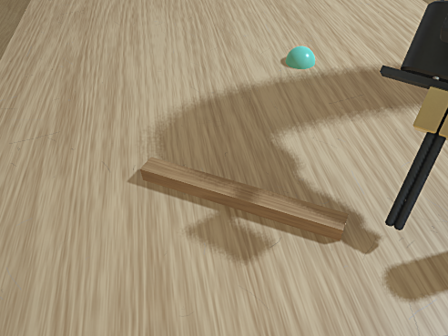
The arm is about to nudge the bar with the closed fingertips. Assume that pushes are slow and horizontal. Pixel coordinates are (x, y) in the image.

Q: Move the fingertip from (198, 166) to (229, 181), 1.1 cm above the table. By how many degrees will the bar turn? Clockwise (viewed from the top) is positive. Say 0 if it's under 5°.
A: 0
